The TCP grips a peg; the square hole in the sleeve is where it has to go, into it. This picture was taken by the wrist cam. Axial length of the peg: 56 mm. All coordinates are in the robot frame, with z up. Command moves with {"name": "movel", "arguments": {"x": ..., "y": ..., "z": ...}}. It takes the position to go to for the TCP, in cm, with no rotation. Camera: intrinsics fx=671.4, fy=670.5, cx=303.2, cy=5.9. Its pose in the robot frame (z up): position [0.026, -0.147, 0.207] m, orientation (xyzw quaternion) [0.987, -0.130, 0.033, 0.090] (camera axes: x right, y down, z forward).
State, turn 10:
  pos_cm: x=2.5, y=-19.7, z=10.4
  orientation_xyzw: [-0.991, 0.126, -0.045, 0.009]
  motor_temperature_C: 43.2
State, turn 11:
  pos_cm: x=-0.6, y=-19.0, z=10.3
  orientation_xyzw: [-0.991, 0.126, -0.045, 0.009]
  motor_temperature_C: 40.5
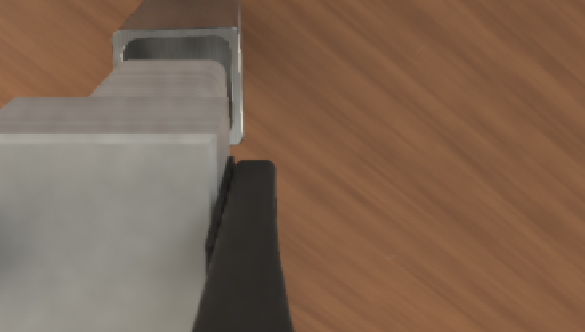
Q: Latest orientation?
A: [-0.991, 0.126, -0.045, 0.009]

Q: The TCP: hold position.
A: {"name": "movel", "arguments": {"x": -0.6, "y": -19.0, "z": 10.3}}
